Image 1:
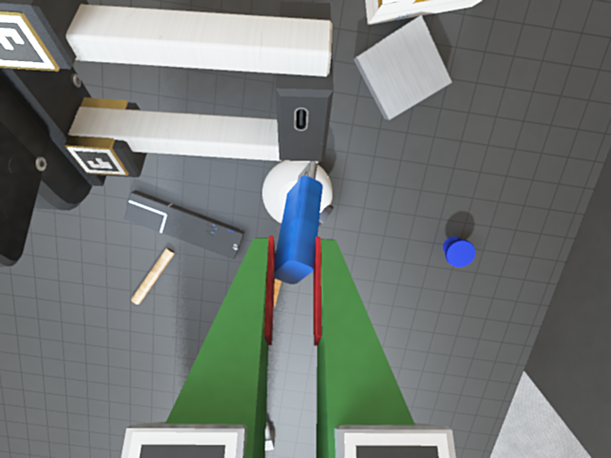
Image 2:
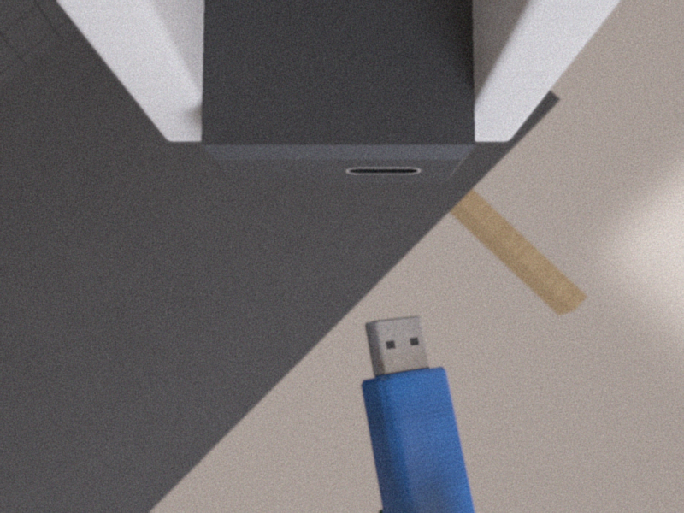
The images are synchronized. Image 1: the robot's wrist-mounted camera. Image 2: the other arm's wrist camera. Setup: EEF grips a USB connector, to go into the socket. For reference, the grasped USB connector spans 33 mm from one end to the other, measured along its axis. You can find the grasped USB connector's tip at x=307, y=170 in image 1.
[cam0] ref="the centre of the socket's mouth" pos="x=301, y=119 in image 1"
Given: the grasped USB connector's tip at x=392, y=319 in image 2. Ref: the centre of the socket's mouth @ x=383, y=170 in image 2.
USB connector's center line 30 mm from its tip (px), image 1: x=293, y=263
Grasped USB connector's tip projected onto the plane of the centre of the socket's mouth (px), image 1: x=307, y=116
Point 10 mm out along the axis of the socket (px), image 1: x=300, y=146
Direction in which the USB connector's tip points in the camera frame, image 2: [-0.17, -0.96, 0.21]
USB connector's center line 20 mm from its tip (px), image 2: x=422, y=477

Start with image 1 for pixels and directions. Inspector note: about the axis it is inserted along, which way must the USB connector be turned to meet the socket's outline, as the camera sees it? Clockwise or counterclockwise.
counterclockwise
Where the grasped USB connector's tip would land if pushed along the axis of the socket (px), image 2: x=391, y=174

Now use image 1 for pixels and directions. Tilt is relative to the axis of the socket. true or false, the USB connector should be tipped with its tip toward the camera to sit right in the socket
true

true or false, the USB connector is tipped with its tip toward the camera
false

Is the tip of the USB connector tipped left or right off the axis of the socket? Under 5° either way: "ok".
Right

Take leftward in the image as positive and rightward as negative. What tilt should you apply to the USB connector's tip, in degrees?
6°

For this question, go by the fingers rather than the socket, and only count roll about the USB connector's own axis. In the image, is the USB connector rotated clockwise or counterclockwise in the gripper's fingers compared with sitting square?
clockwise

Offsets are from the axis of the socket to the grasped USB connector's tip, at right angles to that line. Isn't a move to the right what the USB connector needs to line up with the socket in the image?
No

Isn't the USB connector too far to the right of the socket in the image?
Yes

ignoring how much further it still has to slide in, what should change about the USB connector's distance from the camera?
make it farther

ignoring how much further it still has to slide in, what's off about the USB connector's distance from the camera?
it's too close

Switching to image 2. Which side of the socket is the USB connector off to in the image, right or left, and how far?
Right, 1 mm

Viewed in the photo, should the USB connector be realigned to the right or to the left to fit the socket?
Left

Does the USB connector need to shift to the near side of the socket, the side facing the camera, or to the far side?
near

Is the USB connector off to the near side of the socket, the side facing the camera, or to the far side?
far
